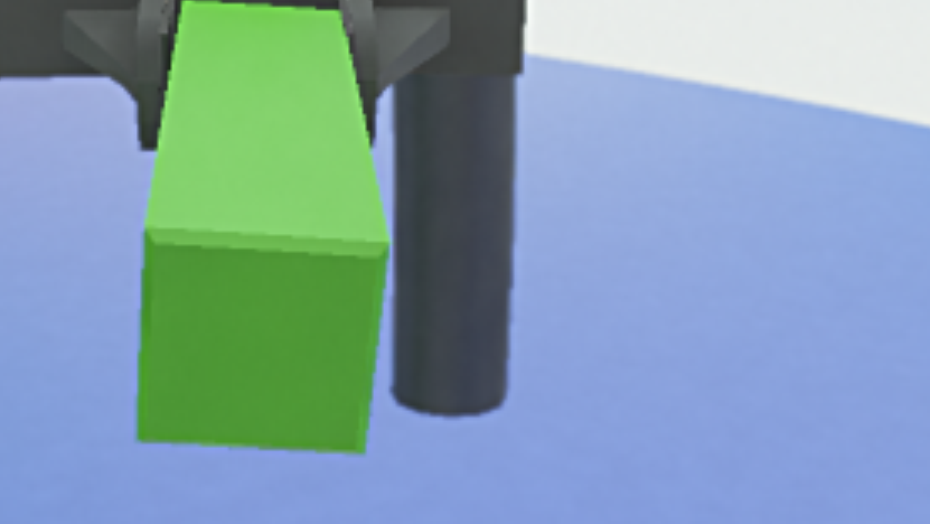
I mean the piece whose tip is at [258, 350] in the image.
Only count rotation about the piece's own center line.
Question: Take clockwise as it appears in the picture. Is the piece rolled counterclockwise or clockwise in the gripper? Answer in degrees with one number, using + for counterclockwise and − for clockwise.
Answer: -4

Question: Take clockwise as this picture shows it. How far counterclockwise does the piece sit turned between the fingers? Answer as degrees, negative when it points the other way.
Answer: -4

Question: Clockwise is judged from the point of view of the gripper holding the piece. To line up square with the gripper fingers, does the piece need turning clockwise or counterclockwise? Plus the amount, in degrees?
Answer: 4 degrees clockwise

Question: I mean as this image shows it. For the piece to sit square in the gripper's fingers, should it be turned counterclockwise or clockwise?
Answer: Counterclockwise
